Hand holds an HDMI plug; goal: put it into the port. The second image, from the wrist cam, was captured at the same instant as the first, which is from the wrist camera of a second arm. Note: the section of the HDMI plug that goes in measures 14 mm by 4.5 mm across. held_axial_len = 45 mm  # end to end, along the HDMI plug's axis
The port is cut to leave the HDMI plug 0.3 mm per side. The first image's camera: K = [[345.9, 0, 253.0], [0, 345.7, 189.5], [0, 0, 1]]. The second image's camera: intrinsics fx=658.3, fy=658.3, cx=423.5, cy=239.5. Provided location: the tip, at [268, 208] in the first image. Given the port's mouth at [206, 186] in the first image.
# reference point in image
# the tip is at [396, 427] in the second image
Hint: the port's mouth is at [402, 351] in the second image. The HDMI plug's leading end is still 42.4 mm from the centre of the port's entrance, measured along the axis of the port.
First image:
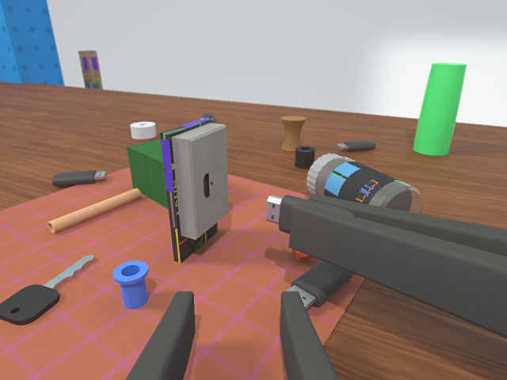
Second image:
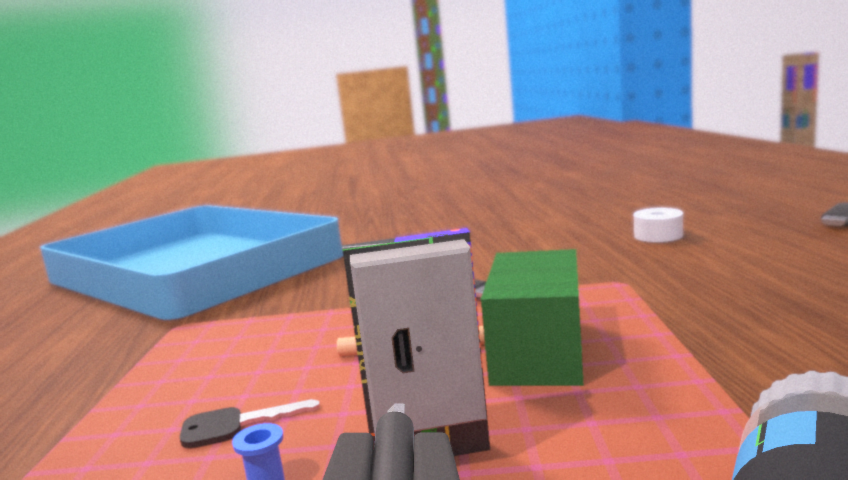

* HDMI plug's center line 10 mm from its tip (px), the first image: [284, 213]
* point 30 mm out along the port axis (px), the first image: [252, 195]
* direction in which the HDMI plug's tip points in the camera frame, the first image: [-0.84, -0.22, 0.50]
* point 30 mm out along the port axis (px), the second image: [412, 393]
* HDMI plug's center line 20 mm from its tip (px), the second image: [393, 472]
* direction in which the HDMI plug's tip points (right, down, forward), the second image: [-0.01, -0.25, 0.97]
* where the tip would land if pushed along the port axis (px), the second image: [385, 360]
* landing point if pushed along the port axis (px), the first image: [201, 193]
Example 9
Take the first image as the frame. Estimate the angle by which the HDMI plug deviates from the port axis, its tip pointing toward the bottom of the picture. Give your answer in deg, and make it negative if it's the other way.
-3
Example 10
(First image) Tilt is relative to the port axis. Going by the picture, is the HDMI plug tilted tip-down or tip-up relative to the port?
tip-up
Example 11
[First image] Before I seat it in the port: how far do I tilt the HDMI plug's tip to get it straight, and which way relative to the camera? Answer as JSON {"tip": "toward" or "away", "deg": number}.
{"tip": "toward", "deg": 6}
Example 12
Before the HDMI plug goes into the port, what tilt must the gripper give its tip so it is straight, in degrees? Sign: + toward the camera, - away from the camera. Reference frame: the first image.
+6°
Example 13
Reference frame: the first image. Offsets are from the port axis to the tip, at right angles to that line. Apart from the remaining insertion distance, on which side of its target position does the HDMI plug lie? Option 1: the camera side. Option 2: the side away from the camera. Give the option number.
1
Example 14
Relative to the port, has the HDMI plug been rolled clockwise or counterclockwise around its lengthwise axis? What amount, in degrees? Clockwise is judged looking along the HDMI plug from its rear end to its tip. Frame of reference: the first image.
clockwise, 7°
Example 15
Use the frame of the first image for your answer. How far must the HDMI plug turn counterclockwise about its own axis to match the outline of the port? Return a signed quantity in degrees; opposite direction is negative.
7
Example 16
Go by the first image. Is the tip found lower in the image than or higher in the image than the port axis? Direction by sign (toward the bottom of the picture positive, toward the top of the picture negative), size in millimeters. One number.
5
